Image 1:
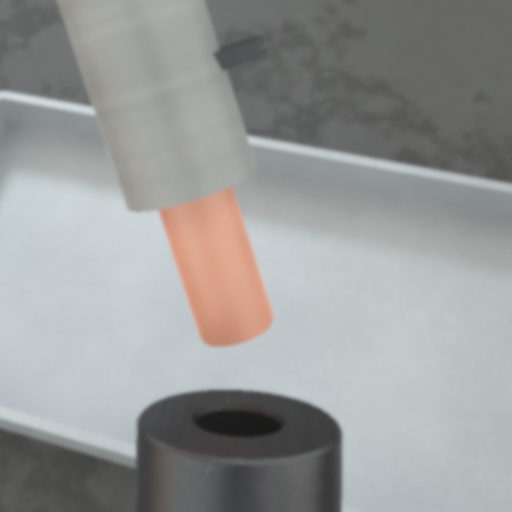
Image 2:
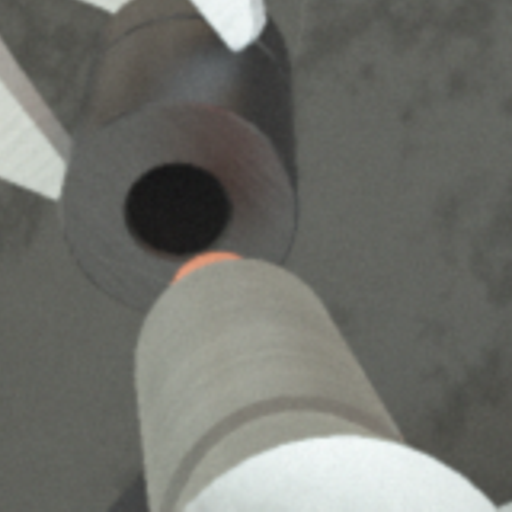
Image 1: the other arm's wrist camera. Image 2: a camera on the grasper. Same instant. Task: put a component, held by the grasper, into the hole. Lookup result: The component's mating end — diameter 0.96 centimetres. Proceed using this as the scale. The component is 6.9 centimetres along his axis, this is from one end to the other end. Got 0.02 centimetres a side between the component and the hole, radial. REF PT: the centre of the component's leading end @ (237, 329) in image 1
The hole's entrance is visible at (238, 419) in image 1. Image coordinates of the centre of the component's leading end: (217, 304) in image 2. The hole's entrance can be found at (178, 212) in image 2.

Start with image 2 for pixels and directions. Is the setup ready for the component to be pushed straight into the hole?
No. Tilt the component's tail end 5 degrees to the left and 20 degrees further from the camera, pivoting on its tip. Shift the component 4 mm to the left and 4 mm nearer to the camera. Then slide it straight in.

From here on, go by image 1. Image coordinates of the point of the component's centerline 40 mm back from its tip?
(138, 23)

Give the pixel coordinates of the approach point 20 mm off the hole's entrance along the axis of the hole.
(240, 248)

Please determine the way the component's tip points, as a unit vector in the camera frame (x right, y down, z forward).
[0.31, 0.95, 0.09]

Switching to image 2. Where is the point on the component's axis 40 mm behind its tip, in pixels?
(268, 456)

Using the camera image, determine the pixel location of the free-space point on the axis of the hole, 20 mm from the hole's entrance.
(167, 335)

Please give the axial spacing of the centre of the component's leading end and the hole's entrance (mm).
9 mm

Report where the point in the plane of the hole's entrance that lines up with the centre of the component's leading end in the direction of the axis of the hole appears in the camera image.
(219, 249)

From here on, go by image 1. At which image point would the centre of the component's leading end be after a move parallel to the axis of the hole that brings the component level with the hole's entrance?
(237, 403)
